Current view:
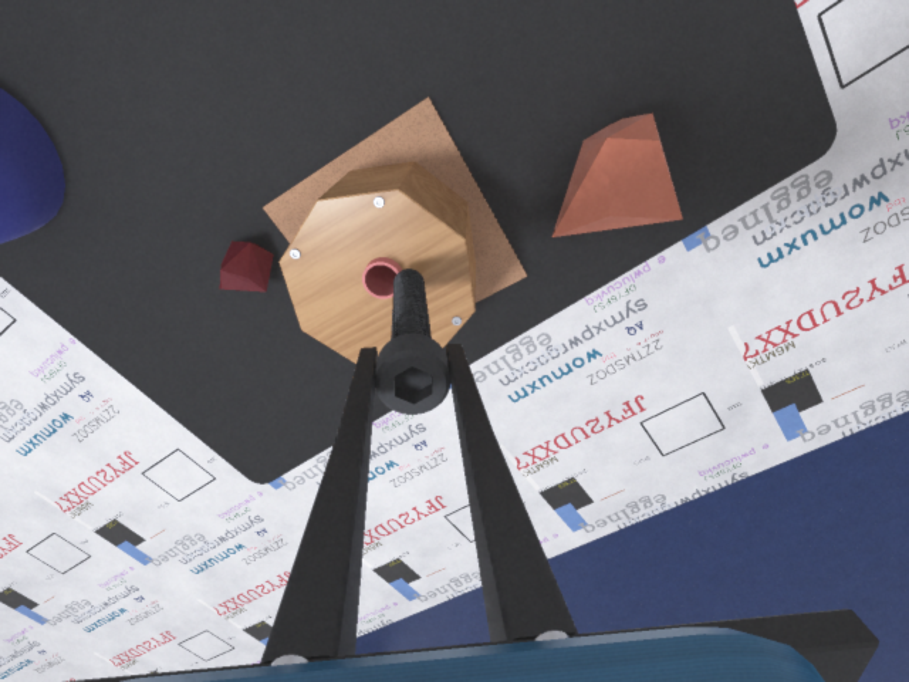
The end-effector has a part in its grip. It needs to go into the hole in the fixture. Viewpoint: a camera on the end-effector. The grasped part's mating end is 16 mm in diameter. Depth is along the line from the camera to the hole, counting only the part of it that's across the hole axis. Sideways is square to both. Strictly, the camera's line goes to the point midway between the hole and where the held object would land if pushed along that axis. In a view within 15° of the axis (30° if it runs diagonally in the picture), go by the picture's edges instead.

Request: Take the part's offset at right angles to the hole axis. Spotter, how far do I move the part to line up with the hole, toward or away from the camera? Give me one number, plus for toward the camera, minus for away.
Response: -5.8 mm

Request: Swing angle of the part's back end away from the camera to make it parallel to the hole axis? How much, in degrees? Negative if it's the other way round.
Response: 6

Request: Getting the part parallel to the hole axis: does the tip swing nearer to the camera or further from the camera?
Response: Nearer

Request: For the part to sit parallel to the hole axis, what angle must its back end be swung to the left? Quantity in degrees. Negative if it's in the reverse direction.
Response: 6

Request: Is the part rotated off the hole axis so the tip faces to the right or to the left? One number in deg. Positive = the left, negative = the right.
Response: 6

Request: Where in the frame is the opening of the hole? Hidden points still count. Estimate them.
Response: (381, 280)

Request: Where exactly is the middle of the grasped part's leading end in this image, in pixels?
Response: (409, 282)

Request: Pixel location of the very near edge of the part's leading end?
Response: (413, 270)

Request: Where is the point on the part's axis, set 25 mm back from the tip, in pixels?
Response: (409, 300)

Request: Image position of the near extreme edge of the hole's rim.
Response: (387, 266)

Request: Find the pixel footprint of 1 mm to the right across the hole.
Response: 2.0

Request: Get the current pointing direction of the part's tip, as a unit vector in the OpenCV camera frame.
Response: [-0.09, -0.43, 0.90]

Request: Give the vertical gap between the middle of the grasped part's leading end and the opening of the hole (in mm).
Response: 3.1

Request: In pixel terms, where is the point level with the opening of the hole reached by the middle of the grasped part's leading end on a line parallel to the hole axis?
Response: (409, 280)

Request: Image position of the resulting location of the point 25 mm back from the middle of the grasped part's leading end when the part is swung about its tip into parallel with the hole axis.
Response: (402, 304)
